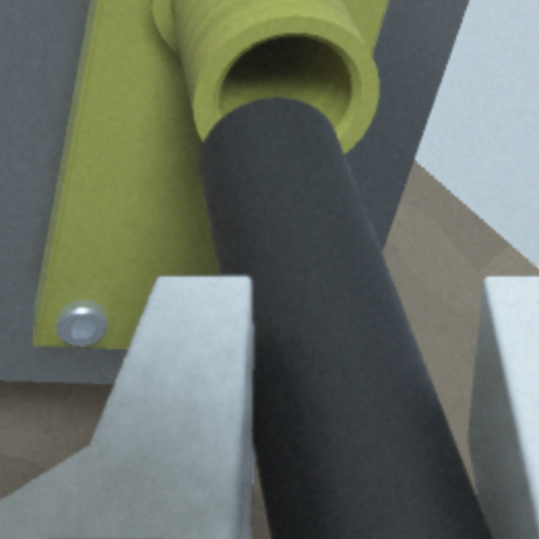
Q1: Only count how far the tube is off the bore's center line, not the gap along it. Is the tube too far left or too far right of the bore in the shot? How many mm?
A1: Left, 3 mm
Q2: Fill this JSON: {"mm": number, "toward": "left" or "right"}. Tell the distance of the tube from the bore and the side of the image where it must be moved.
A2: {"mm": 3, "toward": "right"}
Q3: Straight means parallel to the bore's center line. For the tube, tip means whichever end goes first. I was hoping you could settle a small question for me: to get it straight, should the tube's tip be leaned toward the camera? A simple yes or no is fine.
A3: No
